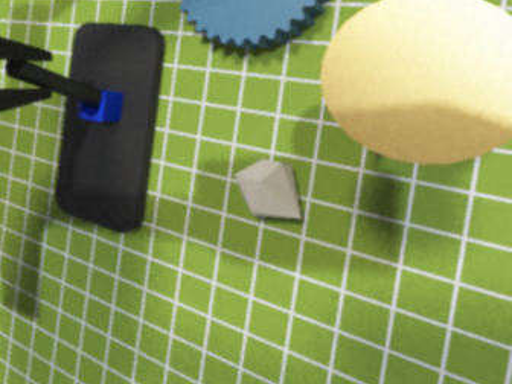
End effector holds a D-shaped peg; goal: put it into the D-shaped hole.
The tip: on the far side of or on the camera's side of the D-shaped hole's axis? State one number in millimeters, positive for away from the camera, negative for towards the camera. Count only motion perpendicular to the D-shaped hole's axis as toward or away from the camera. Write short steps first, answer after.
Tip at x=94, y=96, D-shaped hole at x=90, y=105
Gap along the axis ≈ 0.6 mm
Pushed straight in, it lands at x=94, y=96
Its miss has a component of 4.2 px towards the camera
Scale that way ≈ 2.34 px/mm
Offset = 4.2 / 2.34 = 1.8 mm
Answer: -1.8
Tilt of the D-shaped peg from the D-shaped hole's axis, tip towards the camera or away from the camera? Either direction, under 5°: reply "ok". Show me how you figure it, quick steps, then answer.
Tip at x=94, y=96
30 mm back along its center line: x=46, y=78
If it were straight, that would be at x=43, y=95
The difference has a component of 2.1 px towards the camera
At about 2.5 px/mm, that's 2.1 / 2.5 = 0.8 mm
Its tail end leans asin(0.8 / 30) = 2° that way, so its tip points away from the camera
Answer: ok
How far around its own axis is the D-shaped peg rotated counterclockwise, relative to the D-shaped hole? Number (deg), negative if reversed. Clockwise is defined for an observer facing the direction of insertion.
6
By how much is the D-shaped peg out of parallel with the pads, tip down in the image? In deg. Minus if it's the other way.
13
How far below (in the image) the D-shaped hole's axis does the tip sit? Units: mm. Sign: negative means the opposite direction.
-3.3
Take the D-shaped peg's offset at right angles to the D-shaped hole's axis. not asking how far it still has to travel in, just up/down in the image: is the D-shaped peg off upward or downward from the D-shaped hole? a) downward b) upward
b
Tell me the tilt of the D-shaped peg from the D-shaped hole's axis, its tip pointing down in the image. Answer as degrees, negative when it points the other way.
10
